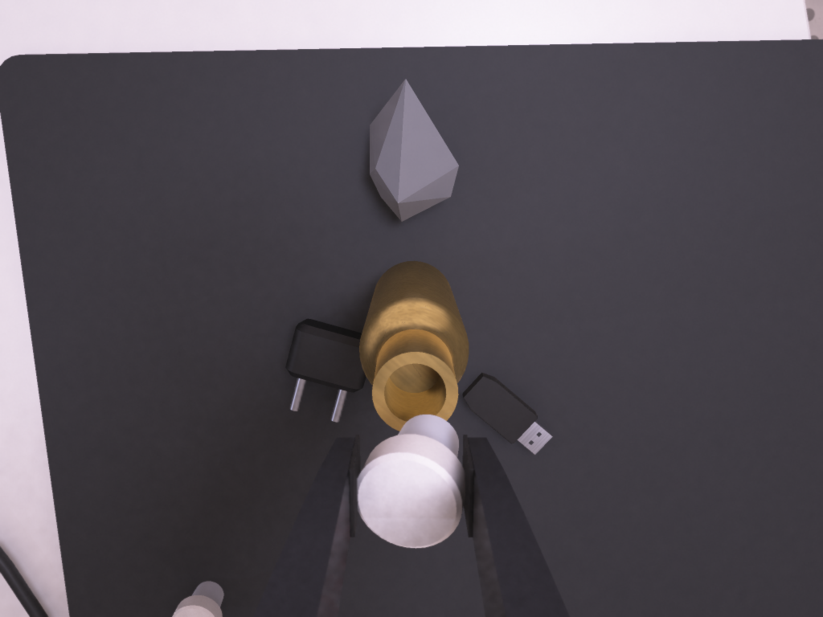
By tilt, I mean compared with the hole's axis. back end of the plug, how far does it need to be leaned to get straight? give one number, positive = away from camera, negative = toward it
-6°

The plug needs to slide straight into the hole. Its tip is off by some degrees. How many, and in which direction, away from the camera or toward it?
6 degrees, toward the camera.

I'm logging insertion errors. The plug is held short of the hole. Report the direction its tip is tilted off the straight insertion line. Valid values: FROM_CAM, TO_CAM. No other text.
TO_CAM

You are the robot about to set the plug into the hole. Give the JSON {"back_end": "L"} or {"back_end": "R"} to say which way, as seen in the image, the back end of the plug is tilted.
{"back_end": "L"}

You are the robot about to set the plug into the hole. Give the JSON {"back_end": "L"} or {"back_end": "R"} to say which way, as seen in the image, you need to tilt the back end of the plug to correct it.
{"back_end": "R"}

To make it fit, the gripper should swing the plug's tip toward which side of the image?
Left

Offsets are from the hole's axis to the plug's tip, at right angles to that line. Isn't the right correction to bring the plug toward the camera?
Yes

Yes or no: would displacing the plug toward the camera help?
Yes

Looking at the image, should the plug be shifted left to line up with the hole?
Yes
